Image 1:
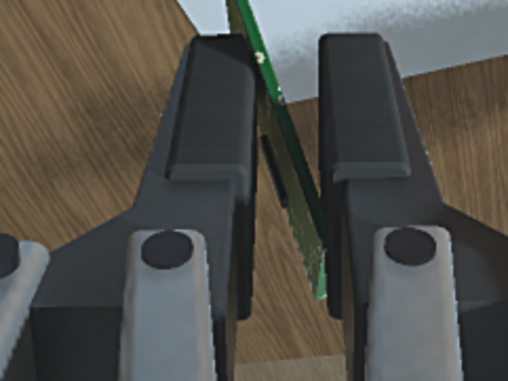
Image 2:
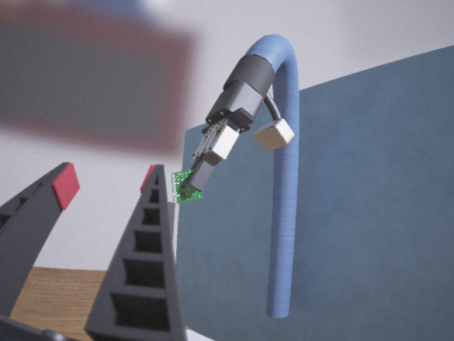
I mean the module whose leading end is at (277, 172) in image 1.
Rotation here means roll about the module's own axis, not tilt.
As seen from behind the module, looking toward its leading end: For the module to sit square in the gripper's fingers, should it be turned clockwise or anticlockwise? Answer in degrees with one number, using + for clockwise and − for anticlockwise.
+19
